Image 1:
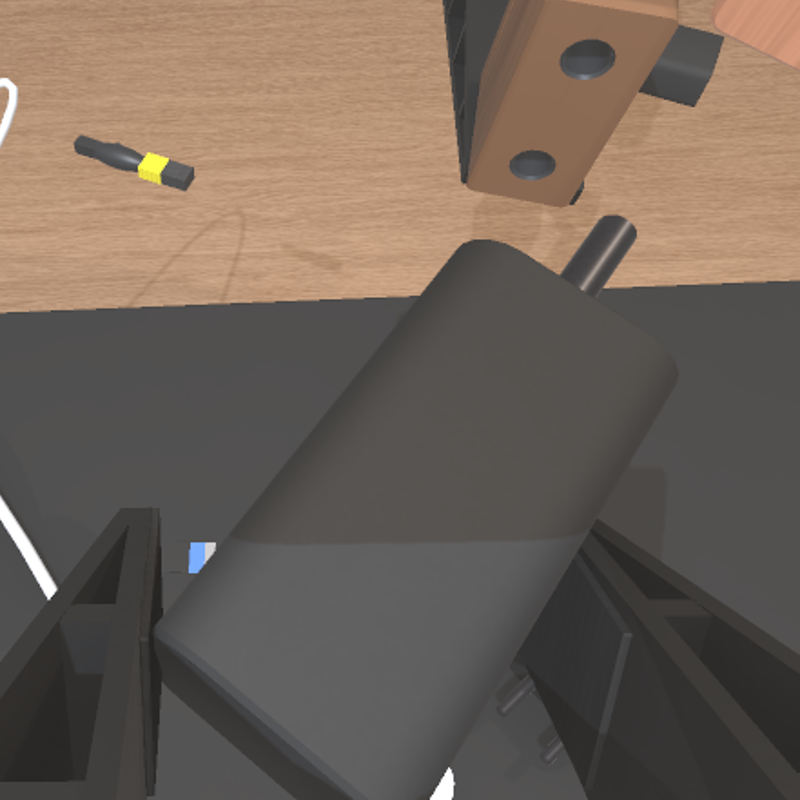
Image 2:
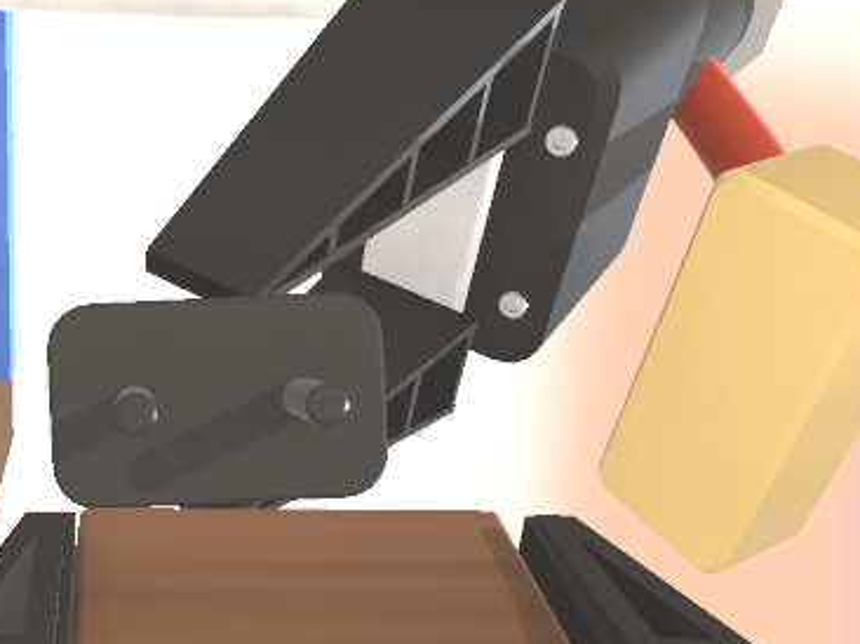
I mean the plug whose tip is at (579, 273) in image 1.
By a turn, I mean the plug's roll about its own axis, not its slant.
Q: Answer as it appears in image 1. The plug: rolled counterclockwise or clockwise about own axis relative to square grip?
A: Clockwise
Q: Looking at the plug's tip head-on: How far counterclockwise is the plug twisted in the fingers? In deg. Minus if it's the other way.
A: +4
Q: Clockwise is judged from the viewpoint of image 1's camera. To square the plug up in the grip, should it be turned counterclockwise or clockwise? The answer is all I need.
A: Counterclockwise
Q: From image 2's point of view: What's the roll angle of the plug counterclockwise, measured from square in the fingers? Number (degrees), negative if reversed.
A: +4
